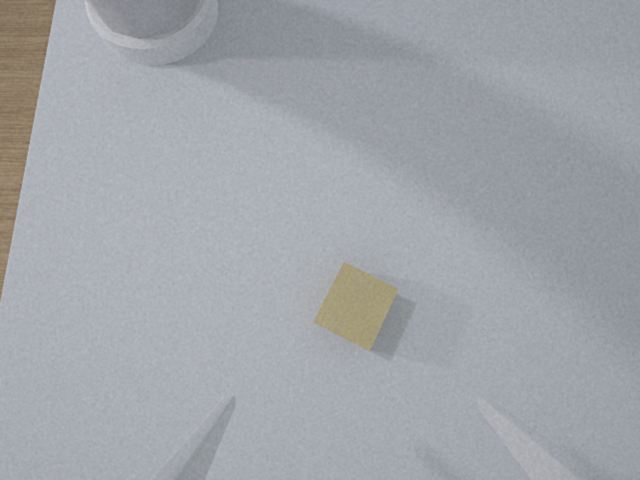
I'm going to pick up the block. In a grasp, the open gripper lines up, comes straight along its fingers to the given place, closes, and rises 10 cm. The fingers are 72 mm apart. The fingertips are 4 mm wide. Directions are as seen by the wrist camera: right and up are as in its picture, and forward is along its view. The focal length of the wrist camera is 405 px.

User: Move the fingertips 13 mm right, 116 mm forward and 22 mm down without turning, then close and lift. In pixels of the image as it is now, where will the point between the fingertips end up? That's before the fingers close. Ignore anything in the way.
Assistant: [360, 359]

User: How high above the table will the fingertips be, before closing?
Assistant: 8 mm

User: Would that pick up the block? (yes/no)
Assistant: no

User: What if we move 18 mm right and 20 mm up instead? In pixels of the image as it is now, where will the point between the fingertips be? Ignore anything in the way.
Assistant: [418, 335]
